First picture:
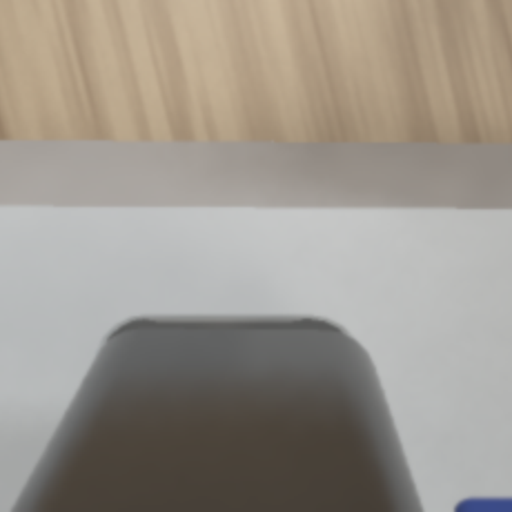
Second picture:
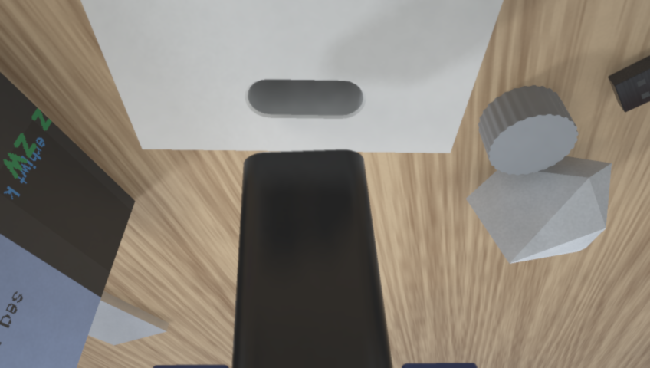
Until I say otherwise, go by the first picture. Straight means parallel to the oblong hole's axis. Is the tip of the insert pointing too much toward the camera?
No

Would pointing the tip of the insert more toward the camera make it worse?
No

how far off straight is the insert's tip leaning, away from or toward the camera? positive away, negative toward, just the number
+7°

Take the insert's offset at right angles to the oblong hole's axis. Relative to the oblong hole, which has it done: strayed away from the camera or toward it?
toward

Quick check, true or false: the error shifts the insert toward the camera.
True

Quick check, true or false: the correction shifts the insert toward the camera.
False

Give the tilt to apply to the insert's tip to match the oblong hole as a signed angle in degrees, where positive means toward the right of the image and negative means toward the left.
-3°
